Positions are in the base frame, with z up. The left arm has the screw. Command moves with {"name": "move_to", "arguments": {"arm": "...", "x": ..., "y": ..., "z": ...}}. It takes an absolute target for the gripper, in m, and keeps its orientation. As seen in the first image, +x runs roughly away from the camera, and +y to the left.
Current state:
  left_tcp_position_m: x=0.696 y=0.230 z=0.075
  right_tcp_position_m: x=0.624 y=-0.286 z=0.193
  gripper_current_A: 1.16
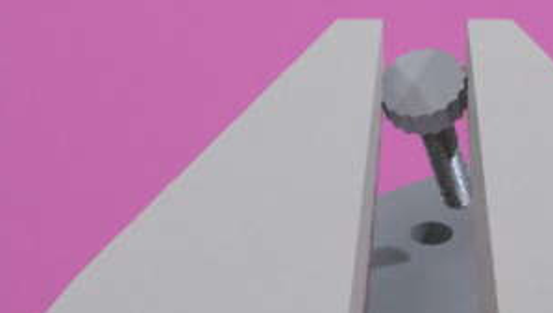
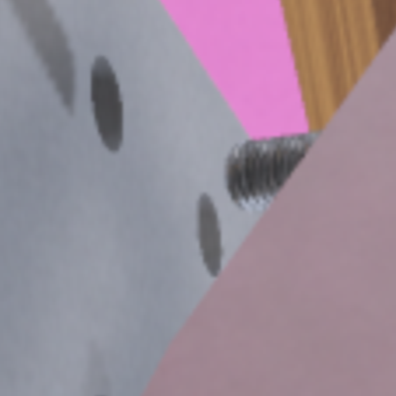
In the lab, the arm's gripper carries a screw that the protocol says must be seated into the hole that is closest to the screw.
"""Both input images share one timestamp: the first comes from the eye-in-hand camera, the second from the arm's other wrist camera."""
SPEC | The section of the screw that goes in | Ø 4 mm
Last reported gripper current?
1.16 A
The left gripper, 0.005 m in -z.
{"name": "move_to", "arguments": {"arm": "left", "x": 0.696, "y": 0.230, "z": 0.070}}
